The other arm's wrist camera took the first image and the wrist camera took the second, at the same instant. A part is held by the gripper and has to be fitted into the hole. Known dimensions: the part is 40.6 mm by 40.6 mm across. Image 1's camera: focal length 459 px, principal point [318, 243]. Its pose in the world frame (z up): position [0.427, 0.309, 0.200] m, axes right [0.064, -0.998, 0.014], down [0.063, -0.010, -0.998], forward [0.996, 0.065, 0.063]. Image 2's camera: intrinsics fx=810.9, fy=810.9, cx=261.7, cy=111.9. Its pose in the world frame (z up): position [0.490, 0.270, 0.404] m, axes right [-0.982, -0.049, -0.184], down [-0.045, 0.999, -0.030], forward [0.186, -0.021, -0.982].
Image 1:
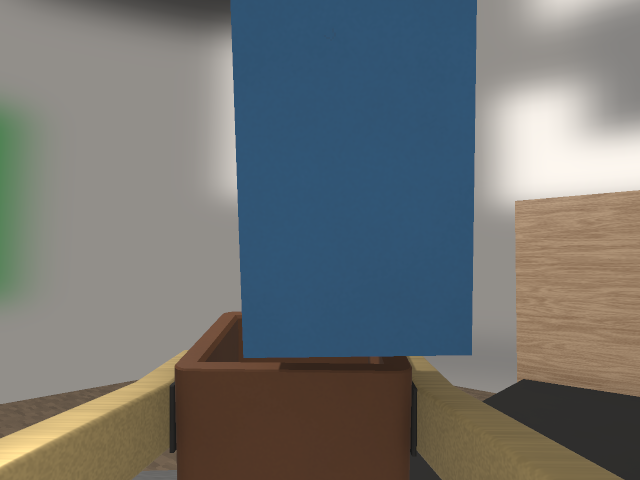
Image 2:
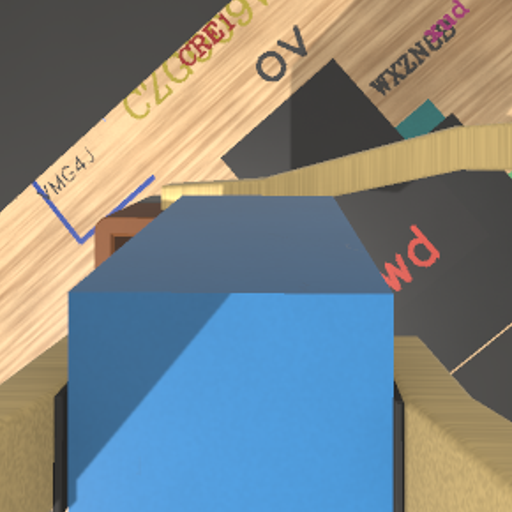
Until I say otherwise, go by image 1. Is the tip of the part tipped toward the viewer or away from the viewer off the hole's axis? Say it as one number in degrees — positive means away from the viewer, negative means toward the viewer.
1
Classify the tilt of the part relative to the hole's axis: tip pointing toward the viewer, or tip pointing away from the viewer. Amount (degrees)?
Away, 1 deg
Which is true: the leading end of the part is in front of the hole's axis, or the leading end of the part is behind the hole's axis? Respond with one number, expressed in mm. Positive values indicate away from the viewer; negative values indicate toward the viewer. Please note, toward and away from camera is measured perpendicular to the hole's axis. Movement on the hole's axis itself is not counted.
-20
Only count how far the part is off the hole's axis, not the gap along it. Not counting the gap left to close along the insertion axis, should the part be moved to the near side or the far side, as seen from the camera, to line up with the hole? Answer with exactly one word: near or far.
far
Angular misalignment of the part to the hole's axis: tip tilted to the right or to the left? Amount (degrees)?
Right, 1 deg
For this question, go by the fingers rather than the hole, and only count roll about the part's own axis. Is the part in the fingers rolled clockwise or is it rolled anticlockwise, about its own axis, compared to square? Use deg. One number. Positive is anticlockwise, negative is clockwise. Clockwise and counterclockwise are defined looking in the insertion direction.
0
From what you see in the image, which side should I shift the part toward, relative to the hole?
The left
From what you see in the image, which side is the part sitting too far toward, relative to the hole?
The right
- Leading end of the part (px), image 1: [351, 325]
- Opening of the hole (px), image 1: [299, 335]
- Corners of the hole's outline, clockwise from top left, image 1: [238, 315], [368, 316], [385, 362], [202, 360]
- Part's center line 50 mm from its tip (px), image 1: [348, 93]
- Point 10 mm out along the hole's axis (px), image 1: [299, 298]
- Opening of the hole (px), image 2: [185, 310]
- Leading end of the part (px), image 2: [257, 270]
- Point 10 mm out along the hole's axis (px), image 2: [181, 318]
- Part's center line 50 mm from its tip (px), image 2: [250, 317]
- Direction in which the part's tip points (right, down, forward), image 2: [0.02, 0.00, 1.00]
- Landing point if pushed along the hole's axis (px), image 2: [258, 265]
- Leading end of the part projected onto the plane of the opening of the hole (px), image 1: [350, 361]
